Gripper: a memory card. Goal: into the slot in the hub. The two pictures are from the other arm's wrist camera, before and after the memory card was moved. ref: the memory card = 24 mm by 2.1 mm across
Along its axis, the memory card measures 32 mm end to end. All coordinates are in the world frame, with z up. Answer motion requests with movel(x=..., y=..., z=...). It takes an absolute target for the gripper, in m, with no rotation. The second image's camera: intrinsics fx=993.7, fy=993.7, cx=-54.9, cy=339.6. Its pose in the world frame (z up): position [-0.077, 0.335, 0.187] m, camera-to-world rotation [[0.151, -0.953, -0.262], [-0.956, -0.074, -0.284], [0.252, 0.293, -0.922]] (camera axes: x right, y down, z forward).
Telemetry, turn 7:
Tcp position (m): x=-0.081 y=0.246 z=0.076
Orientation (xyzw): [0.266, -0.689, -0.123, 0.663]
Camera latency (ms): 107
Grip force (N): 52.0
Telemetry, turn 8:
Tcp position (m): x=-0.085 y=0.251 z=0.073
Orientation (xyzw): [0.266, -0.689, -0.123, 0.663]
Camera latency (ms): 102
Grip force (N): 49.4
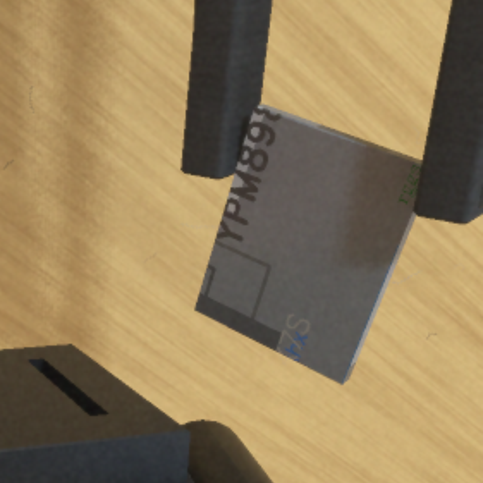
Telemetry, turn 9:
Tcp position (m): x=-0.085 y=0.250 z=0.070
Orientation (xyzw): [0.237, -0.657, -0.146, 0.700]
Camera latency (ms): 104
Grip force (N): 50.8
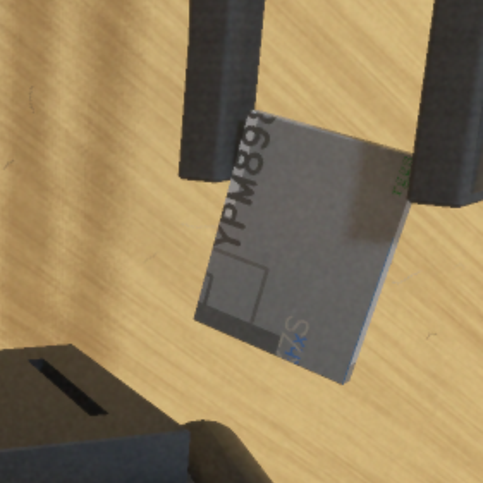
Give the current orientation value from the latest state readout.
[0.237, -0.657, -0.146, 0.700]
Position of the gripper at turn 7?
x=-0.081 y=0.246 z=0.076
